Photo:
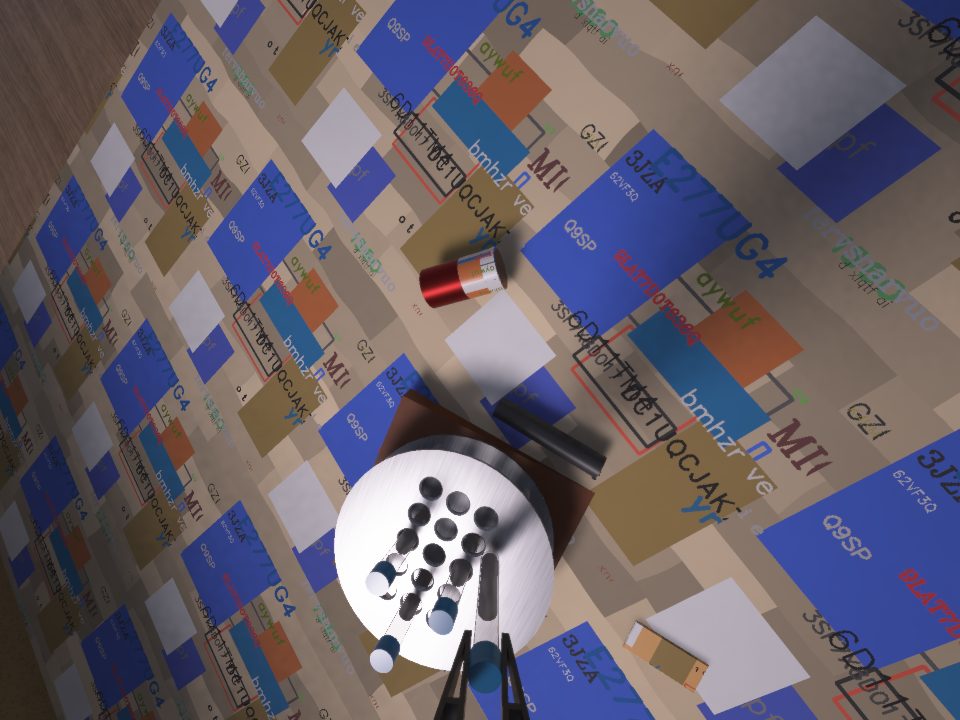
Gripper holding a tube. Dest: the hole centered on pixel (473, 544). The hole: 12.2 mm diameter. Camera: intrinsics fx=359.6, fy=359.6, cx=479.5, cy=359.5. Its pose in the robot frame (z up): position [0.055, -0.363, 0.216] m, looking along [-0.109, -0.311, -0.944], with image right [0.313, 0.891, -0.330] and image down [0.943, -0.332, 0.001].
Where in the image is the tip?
(489, 558)
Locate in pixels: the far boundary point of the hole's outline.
(470, 554)
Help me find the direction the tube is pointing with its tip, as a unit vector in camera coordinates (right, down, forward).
[0.06, -0.07, 1.00]
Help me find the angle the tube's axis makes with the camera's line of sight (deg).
33
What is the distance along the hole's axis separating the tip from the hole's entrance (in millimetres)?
4.7
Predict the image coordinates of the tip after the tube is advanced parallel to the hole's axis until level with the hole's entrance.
(491, 553)
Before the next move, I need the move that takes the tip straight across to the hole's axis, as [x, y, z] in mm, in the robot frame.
[-6.8, -8.1, 1.7]
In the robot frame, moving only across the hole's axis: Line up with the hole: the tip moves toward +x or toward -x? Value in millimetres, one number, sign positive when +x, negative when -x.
-6.8
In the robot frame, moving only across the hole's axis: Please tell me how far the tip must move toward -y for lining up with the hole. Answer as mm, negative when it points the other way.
8.1
